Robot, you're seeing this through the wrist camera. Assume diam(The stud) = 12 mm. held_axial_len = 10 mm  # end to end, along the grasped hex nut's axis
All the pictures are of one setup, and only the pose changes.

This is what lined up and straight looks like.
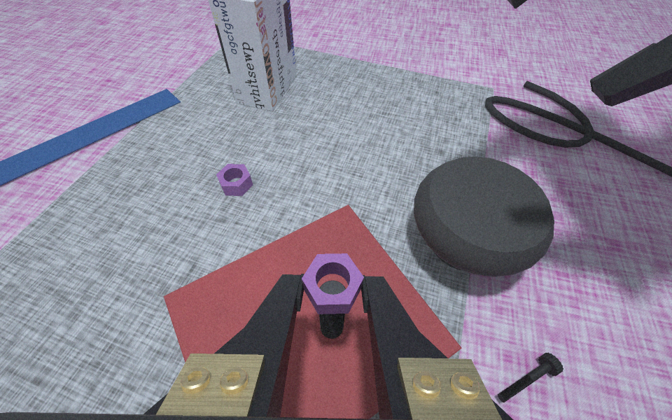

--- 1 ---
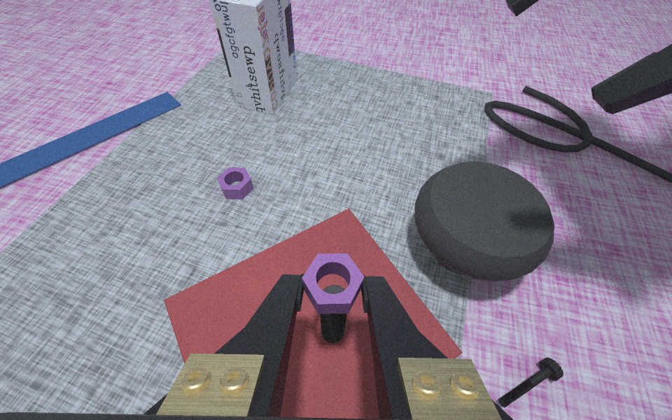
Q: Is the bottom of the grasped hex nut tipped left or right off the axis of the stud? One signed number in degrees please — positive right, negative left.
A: -1
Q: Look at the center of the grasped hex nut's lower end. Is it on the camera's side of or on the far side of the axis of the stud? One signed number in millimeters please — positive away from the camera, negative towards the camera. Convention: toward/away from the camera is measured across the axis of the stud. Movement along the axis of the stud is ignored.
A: 1.4
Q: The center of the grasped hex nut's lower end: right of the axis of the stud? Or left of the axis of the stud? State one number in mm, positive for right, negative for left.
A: -0.9
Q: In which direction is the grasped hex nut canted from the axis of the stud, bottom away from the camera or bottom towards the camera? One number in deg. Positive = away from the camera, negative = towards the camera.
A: -1
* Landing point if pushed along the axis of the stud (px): [332, 295]
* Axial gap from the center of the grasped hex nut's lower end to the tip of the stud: 6.2 mm

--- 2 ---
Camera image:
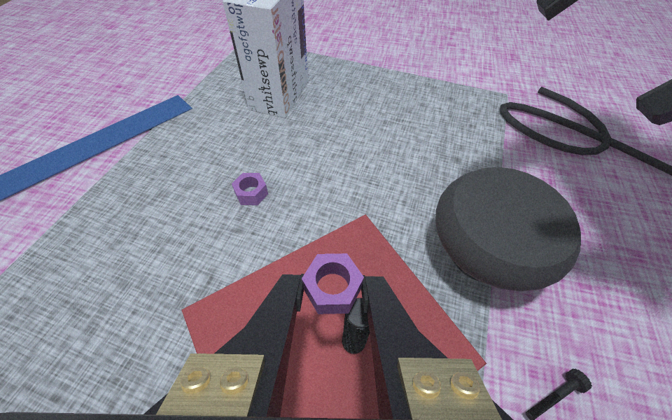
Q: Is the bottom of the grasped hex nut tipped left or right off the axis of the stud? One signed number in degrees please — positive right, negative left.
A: 0
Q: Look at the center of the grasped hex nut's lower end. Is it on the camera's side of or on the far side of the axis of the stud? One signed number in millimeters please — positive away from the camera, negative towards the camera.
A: 5.2
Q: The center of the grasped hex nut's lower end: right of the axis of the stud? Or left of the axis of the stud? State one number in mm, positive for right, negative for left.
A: -11.8
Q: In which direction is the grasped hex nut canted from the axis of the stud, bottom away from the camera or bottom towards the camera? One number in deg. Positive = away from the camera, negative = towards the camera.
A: 0
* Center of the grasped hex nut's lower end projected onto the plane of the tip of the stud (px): [332, 294]
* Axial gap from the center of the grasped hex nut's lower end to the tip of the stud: 6.1 mm

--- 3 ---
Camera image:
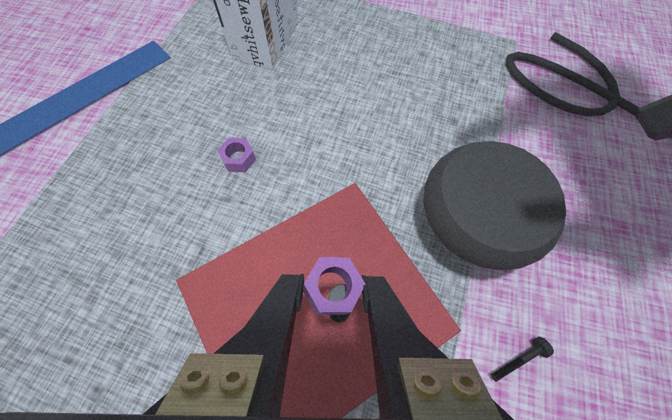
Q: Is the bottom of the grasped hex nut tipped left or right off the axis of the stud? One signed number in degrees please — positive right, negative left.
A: -9
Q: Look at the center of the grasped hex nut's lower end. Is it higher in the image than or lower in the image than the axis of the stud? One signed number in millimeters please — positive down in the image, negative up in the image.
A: -2.3
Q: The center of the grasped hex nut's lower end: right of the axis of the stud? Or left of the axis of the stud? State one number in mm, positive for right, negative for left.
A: -4.9
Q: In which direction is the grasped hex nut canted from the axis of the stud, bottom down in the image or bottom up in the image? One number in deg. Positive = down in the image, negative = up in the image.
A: -1
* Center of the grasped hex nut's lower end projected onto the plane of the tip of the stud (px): [330, 292]
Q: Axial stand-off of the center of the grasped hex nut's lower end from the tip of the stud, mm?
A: Can't tell exactly when looking along the axis: roughly 0 to 11 mm. A side view would help.

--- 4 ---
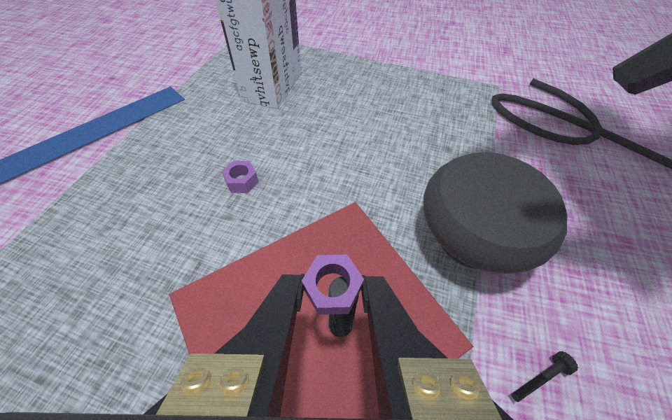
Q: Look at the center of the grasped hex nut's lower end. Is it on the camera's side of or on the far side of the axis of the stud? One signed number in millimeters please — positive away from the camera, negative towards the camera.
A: -0.3
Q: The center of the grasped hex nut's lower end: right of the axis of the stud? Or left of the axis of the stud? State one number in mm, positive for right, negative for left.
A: -4.4
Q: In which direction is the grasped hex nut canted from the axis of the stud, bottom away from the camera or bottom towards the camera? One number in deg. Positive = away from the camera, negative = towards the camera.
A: 5
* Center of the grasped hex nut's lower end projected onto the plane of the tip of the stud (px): [332, 289]
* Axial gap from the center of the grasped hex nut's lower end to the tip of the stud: 1.0 mm

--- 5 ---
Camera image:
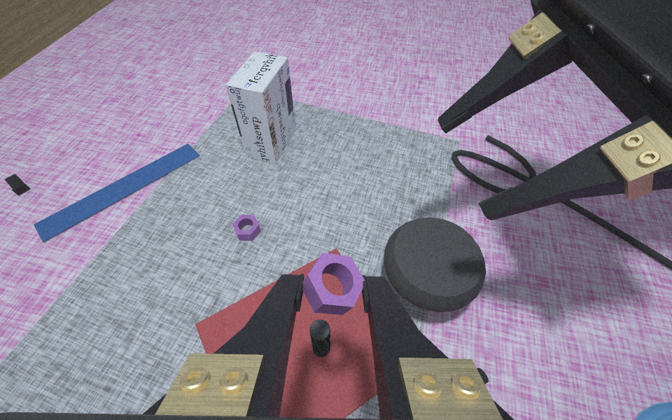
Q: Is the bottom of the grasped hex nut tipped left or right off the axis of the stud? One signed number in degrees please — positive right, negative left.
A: -20
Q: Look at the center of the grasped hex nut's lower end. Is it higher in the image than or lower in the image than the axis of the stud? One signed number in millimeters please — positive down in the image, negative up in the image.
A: 4.7
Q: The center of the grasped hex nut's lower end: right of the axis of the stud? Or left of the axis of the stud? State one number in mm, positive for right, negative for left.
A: 4.9
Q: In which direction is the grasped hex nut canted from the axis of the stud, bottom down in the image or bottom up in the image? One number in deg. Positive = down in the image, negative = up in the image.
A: -1
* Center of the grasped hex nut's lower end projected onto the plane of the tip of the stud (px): [328, 338]
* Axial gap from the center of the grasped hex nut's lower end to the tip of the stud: 72.2 mm

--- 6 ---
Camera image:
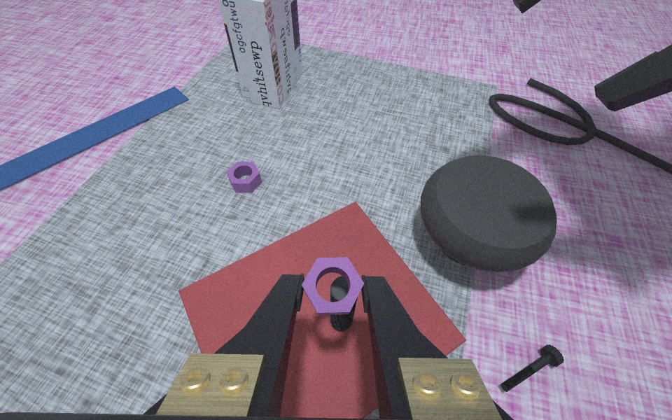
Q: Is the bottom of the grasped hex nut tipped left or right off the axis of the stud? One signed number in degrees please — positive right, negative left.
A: -1
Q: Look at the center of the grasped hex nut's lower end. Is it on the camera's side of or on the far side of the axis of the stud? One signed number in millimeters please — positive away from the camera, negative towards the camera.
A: -3.7
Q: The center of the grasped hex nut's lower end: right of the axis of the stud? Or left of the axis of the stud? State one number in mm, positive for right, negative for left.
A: -4.8
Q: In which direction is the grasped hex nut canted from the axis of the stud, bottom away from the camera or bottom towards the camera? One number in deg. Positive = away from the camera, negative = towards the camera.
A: 12
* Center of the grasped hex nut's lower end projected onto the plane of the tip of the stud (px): [332, 296]
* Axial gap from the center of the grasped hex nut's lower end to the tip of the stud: 8.9 mm

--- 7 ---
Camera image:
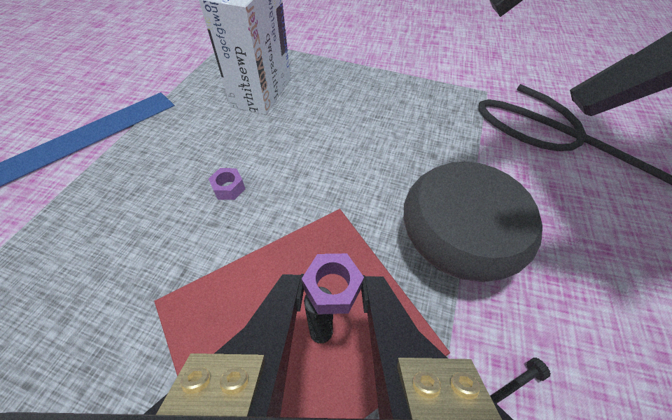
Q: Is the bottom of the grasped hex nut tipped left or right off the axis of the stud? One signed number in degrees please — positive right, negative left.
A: 0
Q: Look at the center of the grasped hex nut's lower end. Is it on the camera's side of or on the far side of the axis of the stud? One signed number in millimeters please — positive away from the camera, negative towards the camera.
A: 1.5
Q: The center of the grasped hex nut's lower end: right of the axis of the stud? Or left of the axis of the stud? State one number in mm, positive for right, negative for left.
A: 5.4
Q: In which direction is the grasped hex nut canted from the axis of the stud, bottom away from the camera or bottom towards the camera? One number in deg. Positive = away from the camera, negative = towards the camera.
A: 0
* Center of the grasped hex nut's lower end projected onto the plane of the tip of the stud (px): [332, 295]
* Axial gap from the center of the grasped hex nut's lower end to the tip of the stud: 7.2 mm
